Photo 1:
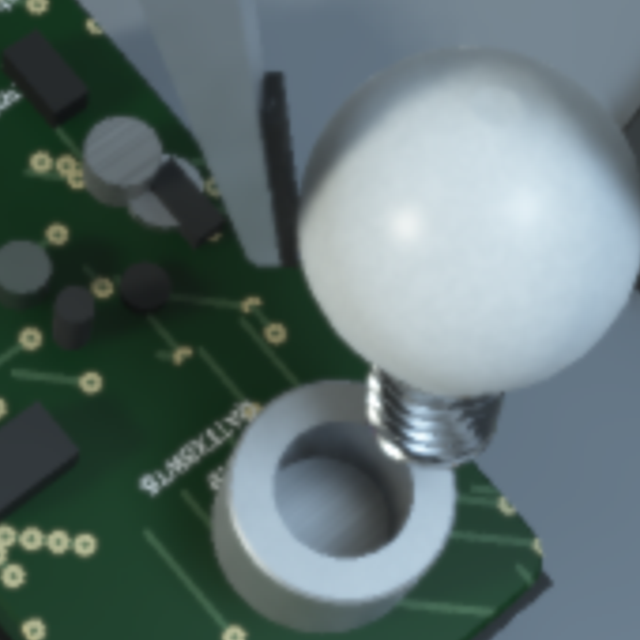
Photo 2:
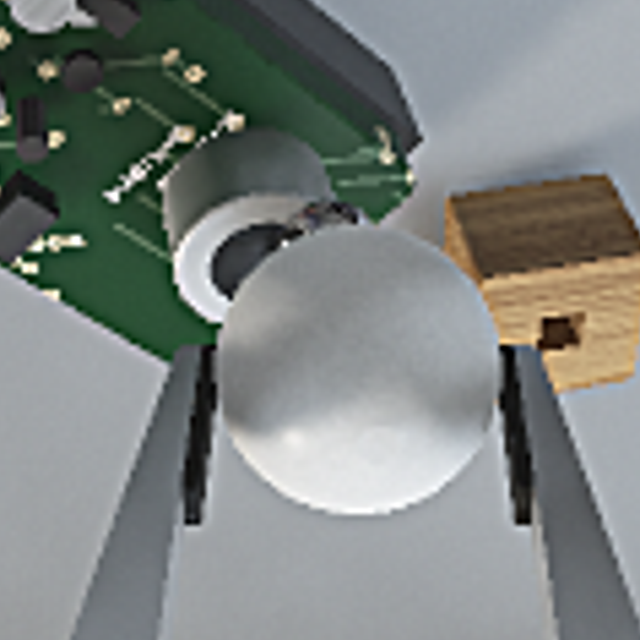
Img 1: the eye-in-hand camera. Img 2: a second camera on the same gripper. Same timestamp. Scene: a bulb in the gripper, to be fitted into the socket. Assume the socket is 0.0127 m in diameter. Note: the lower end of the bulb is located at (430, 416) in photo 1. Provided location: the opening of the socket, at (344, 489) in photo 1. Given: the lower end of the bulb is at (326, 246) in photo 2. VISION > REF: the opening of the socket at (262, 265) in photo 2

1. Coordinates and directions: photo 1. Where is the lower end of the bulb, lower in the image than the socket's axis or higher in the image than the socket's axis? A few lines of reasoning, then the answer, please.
Leading end at (430, 416), socket at (344, 489)
Gap along the axis ≈ 5.0 mm
Pushed straight in, it lands at (419, 432)
Its miss has a component of 61.9 px toward the top of the picture
Scale that way ≈ 10.71 px/mm
Offset = 61.9 / 10.71 = 5.8 mm
Answer: higher
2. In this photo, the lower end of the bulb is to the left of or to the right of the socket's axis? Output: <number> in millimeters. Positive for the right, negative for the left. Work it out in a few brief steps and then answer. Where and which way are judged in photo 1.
Leading end at (430, 416), socket at (344, 489)
Gap along the axis ≈ 5.0 mm
Pushed straight in, it lands at (419, 432)
Its miss has a component of 73.8 px to the right
Scale that way ≈ 11.02 px/mm
Offset = 73.8 / 11.02 = 6.7 mm
Answer: 6.7
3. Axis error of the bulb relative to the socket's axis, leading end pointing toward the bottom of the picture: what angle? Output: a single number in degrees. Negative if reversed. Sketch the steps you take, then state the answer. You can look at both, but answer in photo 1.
Leading end at (430, 416)
30 mm back along its center line: (475, 202)
If it were straight, that would be at (509, 300)
The difference has a component of 101.0 px toward the top of the picture
At about 12.14 px/mm, that's 101.0 / 12.14 = 8.3 mm
Its back end leans asin(8.3 / 30) = 16° that way, so its leading end points toward the bottom of the picture
Answer: 16
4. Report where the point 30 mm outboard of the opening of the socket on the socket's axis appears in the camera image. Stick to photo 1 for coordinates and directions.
(408, 386)
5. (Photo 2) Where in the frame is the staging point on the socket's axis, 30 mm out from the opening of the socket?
(311, 457)
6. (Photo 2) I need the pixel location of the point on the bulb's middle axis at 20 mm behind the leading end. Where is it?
(348, 330)
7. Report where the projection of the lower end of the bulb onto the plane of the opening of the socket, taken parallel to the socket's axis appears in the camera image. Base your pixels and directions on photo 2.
(318, 218)
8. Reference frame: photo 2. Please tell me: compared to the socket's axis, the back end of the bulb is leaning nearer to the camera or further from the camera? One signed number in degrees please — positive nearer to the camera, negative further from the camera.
17
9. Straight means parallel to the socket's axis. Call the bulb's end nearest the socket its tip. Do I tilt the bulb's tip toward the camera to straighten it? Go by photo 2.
Yes.
